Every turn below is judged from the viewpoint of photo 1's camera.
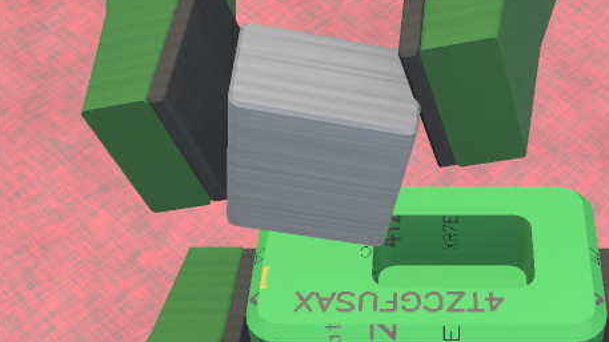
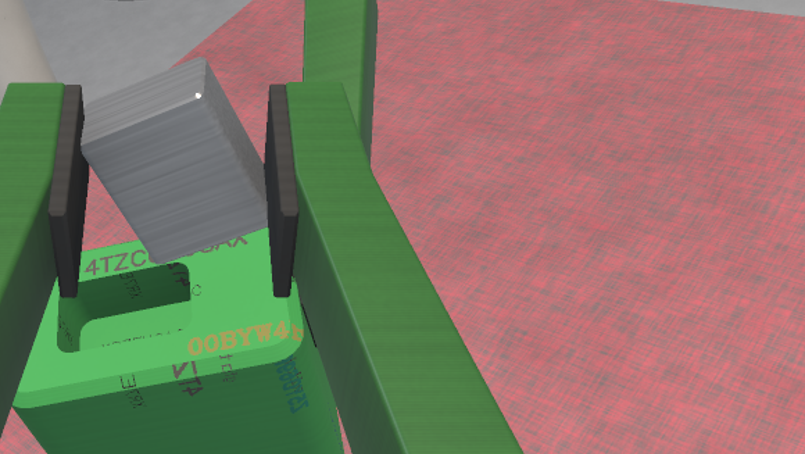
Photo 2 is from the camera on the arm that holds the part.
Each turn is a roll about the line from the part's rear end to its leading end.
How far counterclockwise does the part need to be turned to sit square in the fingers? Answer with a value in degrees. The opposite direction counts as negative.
3
